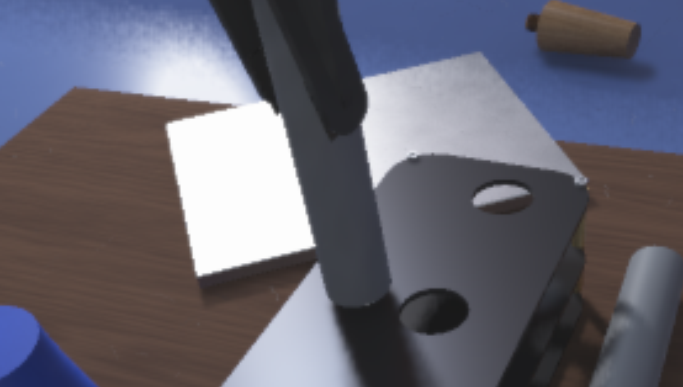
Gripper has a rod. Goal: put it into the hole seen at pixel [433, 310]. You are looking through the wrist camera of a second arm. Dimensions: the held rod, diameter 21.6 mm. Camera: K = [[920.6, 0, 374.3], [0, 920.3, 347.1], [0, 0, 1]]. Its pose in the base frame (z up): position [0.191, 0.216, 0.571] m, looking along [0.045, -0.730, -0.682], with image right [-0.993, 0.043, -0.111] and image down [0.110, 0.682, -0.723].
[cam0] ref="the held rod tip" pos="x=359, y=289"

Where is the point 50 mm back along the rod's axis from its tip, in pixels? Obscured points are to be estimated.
x=329, y=156

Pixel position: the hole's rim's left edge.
x=399, y=315

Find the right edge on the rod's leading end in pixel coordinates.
x=386, y=285

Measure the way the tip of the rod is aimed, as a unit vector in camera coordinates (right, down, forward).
[0.16, 0.73, 0.66]

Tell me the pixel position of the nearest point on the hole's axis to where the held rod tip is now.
x=433, y=306

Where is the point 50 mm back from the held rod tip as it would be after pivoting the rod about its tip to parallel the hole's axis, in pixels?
x=338, y=156

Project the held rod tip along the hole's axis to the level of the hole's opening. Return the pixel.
x=360, y=293

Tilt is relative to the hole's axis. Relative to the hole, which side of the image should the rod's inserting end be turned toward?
Left

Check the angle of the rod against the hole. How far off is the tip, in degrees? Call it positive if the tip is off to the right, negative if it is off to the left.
+3°

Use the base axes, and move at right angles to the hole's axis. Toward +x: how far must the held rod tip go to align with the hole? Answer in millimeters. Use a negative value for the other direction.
-23

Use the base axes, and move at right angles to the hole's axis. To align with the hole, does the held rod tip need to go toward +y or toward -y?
+y

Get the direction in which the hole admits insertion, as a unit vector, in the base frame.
[0.00, 0.00, -1.00]

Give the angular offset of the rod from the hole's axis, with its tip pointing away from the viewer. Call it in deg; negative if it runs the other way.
-1

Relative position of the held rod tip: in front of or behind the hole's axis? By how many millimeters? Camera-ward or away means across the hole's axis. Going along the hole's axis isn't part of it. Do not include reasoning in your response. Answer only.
behind, 13 mm

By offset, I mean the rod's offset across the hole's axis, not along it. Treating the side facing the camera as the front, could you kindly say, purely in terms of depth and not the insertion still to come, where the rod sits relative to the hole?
Behind it

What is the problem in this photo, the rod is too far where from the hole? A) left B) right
A

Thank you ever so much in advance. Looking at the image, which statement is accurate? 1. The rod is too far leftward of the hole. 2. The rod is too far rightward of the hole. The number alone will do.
1
